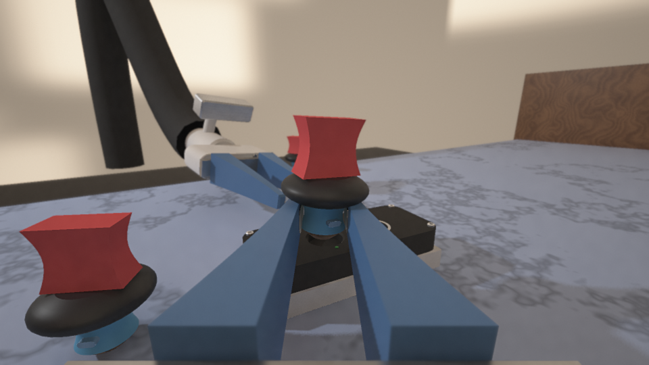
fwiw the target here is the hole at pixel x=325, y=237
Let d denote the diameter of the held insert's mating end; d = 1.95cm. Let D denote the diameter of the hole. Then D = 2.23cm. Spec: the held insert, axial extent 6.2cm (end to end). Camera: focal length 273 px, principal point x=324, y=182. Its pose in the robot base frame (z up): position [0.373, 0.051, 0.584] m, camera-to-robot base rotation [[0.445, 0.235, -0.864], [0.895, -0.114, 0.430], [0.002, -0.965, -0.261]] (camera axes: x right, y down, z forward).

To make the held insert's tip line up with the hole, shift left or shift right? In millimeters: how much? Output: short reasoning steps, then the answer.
Leading end at x=322, y=234, hole at x=325, y=237
Gap along the axis ≈ 10.8 mm
Pushed straight in, it lands at x=322, y=252
Its miss has a component of 3.0 px left
Scale that way ≈ 1.71 px/mm
Offset = 3.0 / 1.71 = 1.8 mm
Final answer: Right, 1.8 mm
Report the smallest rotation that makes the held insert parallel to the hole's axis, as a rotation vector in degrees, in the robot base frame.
[3, -2, 0]
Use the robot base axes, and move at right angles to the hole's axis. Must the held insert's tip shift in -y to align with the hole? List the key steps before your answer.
Move right ≈ 1.8 mm, along [0.44, 0.90, 0.00]
Move away from the camera ≈ 19.2 mm, along [-0.90, 0.44, 0.00]
y: 1.8 × 0.9 + 19.2 × 0.44 = 10.1 mm
Final answer: No
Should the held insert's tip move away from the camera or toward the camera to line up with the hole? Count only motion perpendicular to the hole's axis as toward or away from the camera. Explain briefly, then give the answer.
Leading end at x=322, y=234, hole at x=325, y=237
Gap along the axis ≈ 10.8 mm
Pushed straight in, it lands at x=322, y=252
Its miss has a component of 15.7 px toward the camera
Scale that way ≈ 0.82 px/mm
Offset = 15.7 / 0.82 = 19.1 mm
Final answer: Away
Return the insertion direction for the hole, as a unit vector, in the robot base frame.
[0.00, 0.00, -1.00]
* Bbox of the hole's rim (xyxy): [307, 229, 342, 245]
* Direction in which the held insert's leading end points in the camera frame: [-0.06, 0.96, 0.27]
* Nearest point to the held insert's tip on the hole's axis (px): x=325, y=220
